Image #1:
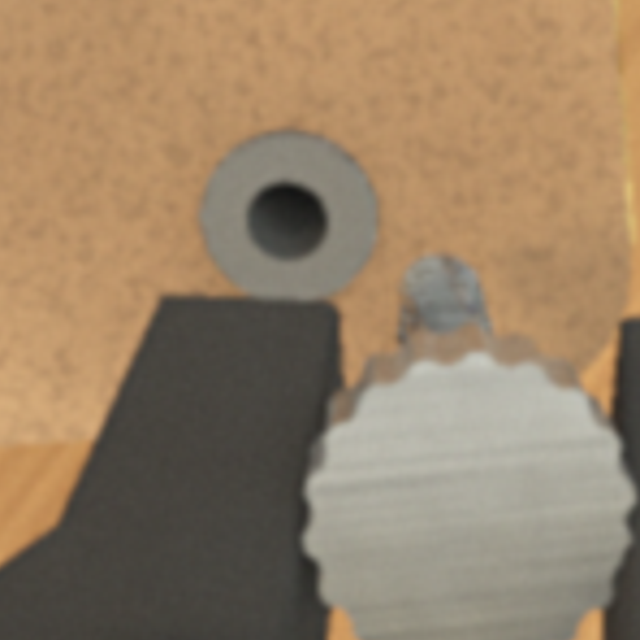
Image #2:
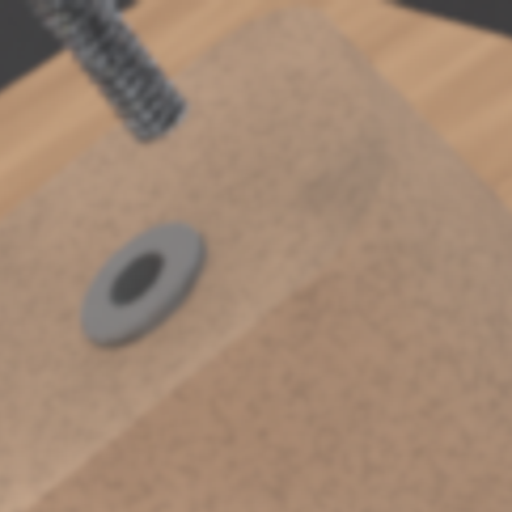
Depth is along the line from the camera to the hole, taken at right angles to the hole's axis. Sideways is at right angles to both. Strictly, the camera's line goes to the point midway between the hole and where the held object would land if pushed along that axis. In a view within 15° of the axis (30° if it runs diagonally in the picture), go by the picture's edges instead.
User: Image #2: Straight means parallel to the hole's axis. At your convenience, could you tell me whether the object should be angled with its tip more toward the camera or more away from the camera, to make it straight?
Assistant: Away
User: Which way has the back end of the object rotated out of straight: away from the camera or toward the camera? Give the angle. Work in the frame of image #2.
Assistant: Away from the camera, 5.0°
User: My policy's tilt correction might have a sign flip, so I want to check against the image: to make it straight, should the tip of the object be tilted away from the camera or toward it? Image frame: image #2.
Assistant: The tip should be tilted away from the camera.
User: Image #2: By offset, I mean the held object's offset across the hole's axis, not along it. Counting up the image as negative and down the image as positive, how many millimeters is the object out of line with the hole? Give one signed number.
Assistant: -12 mm
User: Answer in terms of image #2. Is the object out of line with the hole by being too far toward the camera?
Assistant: Yes
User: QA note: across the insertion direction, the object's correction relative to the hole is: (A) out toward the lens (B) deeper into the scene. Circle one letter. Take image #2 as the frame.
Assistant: B
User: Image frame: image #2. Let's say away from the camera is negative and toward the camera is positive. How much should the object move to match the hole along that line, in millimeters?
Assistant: -5 mm
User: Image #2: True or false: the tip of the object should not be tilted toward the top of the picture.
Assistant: False
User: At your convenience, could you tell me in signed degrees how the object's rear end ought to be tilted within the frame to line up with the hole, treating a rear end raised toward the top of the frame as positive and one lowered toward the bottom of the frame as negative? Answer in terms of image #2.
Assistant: -7.3°
